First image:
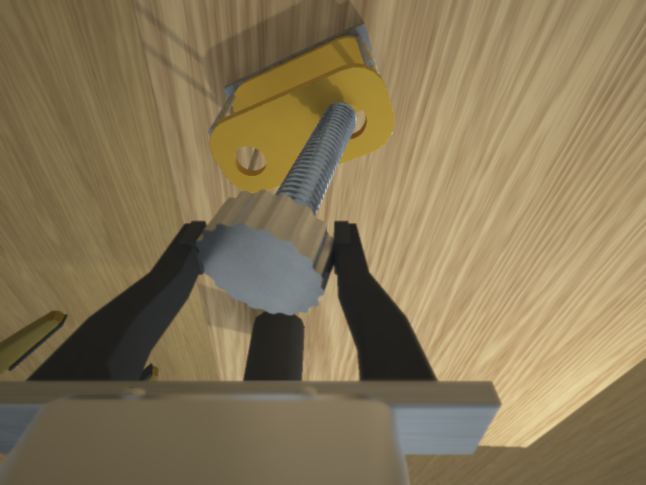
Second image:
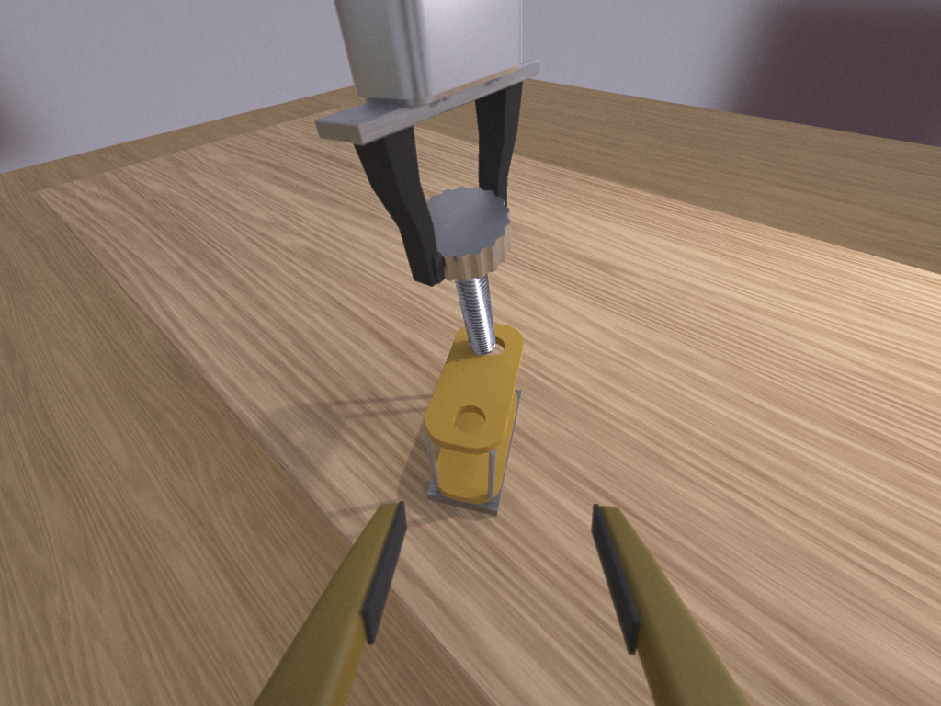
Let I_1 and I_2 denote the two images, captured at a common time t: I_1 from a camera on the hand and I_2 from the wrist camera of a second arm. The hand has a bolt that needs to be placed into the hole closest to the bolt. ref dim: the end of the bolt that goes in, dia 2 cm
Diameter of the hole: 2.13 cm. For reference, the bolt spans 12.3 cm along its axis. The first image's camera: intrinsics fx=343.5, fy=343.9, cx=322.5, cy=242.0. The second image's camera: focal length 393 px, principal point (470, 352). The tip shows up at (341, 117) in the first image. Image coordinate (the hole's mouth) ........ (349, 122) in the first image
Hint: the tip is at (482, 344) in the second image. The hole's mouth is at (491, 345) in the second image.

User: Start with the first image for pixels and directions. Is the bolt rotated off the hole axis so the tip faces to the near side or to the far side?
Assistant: near side

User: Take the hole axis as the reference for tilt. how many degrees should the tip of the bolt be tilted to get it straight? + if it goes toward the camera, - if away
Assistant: -2°

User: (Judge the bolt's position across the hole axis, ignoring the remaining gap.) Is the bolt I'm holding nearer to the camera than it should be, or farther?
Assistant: It's nearer than it should be.

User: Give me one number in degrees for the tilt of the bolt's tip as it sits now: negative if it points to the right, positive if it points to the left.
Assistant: -16°

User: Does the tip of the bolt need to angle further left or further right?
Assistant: Further left
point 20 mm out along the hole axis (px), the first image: (351, 136)
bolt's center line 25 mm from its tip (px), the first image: (330, 138)
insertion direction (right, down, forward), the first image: [0.00, -0.66, 0.75]
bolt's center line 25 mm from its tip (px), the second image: (479, 327)
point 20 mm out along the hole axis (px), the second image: (491, 326)
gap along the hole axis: 2.7 mm
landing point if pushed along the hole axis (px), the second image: (482, 347)
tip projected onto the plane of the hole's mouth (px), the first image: (340, 115)
